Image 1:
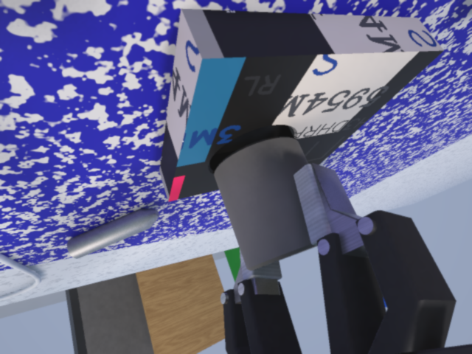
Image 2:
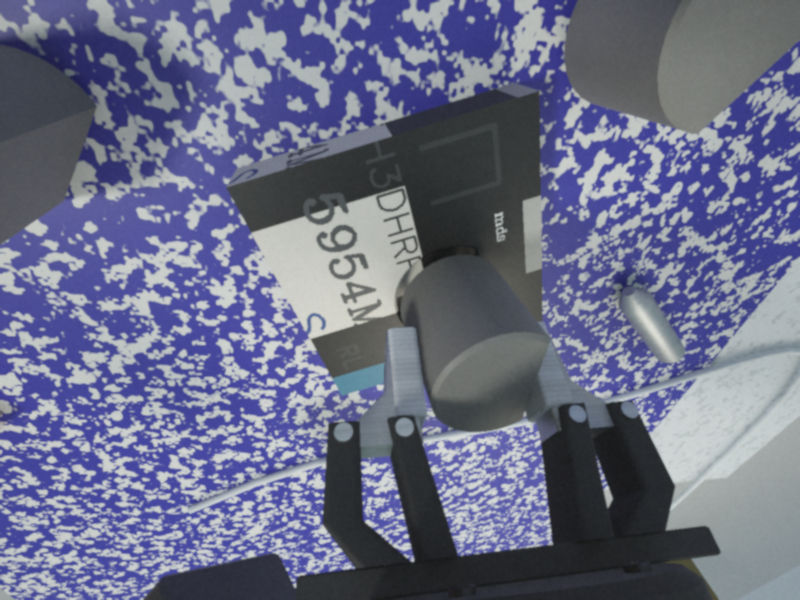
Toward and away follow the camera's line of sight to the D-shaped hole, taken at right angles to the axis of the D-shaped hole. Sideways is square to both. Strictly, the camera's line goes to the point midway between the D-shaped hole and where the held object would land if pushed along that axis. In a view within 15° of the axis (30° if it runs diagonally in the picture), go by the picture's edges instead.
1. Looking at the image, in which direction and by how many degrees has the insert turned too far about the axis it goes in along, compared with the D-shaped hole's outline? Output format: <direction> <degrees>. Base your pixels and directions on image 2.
clockwise 17
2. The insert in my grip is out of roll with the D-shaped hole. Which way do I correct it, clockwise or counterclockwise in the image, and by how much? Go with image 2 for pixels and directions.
Counterclockwise, by 17°.
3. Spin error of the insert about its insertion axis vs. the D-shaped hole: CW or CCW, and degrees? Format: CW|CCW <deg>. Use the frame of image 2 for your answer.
CW 17
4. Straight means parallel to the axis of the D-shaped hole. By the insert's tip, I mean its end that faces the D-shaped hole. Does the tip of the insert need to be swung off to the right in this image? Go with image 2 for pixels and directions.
Yes.
